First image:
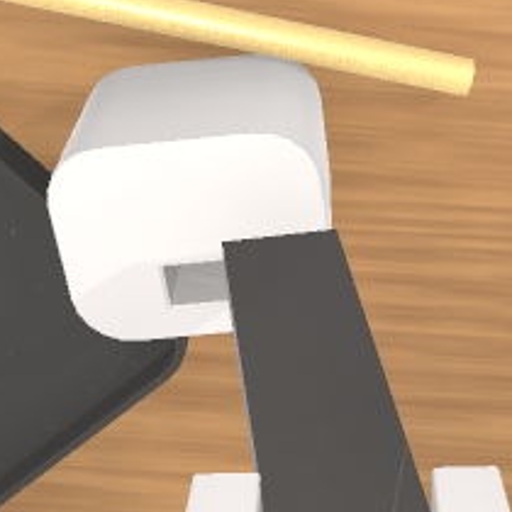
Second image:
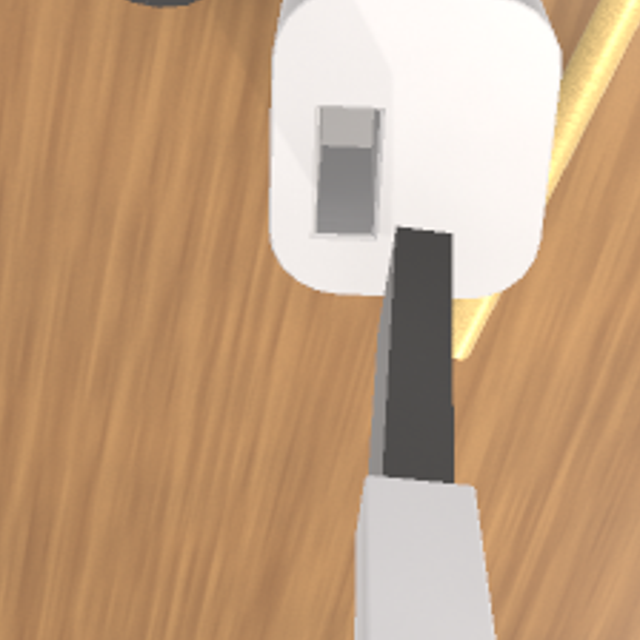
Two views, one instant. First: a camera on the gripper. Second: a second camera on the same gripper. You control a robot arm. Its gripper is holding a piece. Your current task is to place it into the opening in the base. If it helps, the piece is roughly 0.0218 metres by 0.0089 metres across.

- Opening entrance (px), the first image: [221, 283]
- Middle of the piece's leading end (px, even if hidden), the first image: [280, 252]
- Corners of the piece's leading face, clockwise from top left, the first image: [226, 242], [331, 230], [332, 261], [228, 274]
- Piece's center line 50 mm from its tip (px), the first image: [323, 432]
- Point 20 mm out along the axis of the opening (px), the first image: [212, 342]
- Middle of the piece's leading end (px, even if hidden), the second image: [414, 280]
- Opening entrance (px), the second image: [347, 175]
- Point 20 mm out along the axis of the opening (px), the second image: [345, 232]
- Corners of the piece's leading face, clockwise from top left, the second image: [401, 227], [446, 233], [427, 329], [383, 324]
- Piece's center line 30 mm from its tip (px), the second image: [409, 413]
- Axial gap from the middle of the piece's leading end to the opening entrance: 9.1 mm
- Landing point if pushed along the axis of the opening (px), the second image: [412, 253]
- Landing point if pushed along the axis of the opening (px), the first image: [281, 228]
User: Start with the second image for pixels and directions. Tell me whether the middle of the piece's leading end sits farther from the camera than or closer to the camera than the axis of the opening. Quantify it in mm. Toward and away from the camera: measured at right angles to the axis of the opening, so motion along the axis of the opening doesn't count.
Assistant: Farther, 14.7 mm
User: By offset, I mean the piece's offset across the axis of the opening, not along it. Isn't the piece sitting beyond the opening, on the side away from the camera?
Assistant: Yes
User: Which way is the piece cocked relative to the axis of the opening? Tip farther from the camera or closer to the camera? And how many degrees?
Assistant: Closer, 9°
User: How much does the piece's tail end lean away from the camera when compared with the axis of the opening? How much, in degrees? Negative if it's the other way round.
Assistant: 9
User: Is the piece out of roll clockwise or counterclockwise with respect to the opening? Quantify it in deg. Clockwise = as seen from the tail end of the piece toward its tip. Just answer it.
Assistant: Clockwise, 5°
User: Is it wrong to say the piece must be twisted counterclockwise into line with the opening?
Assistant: No
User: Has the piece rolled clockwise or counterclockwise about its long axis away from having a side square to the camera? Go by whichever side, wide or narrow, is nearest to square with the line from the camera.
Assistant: Clockwise
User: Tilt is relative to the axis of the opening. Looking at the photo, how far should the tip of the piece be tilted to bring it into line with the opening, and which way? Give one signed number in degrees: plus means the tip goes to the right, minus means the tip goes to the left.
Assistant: -3°
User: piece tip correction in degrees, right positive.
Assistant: -3
